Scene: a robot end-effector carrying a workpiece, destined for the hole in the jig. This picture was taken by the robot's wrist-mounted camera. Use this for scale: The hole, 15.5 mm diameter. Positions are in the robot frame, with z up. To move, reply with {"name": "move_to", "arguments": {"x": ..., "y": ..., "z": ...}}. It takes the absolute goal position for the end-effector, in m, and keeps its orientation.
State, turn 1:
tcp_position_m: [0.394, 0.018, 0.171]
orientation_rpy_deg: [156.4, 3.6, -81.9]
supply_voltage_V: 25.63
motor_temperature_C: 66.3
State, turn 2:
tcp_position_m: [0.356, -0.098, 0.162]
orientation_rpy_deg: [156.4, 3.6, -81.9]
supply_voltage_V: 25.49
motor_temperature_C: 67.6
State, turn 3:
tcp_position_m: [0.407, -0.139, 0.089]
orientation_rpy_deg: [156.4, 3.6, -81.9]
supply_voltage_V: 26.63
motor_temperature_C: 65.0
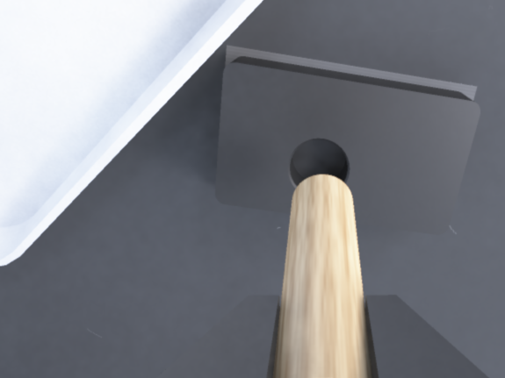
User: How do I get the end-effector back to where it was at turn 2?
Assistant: {"name": "move_to", "arguments": {"x": 0.356, "y": -0.098, "z": 0.162}}
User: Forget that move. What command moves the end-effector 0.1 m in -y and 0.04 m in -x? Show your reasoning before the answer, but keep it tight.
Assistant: Now at [0.407, -0.139, 0.089]
Move by [-0.040, -0.100, 0.000]
x: 0.407 - 0.040 = 0.367
y: -0.139 - 0.100 = -0.239
z: 0.089 + 0.000 = 0.089
=> {"name": "move_to", "arguments": {"x": 0.367, "y": -0.239, "z": 0.089}}
